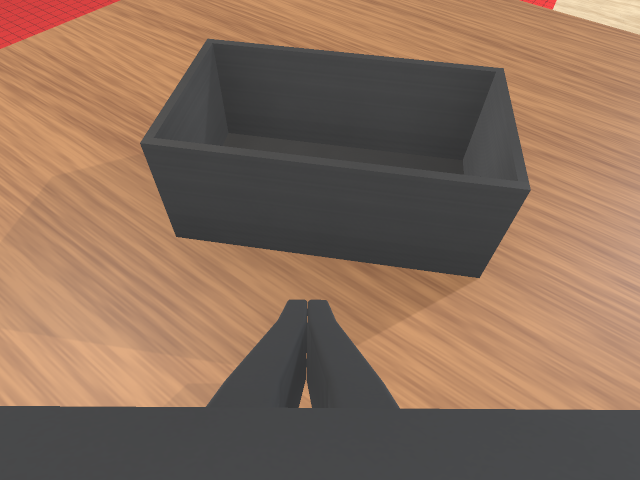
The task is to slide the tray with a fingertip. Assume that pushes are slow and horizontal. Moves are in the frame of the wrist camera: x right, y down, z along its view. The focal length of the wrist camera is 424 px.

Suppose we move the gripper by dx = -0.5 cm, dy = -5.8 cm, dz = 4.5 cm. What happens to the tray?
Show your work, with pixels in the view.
The push goes from (307, 328) to (299, 190).
In the view, it goes mostly up.
The center of mass is at (337, 163). Projected to the push's height, it's at (336, 168).
The push's line passes left of the center of mass.
Pushing up, left of the center of mass, turns it clockwise.
Answer: It slides, and turns clockwise by about 10° (seen from above).
